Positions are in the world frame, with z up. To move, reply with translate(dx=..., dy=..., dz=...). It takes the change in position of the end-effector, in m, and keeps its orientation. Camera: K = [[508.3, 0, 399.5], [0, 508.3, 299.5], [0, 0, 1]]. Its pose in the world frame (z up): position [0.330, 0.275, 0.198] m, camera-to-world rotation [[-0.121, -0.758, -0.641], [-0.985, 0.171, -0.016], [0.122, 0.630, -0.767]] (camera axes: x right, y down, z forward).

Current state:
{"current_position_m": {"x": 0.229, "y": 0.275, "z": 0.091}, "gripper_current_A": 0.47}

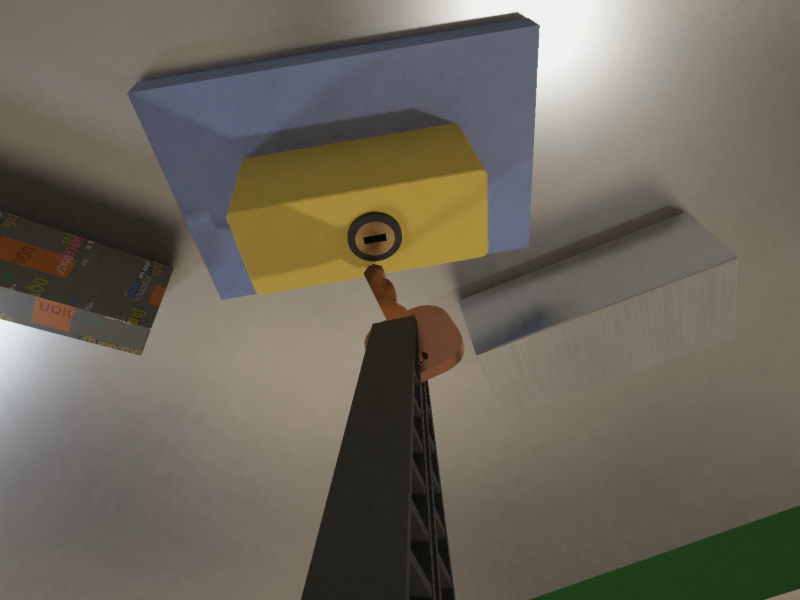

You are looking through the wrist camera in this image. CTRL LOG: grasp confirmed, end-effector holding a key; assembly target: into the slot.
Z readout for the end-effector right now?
0.091 m
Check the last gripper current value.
0.47 A
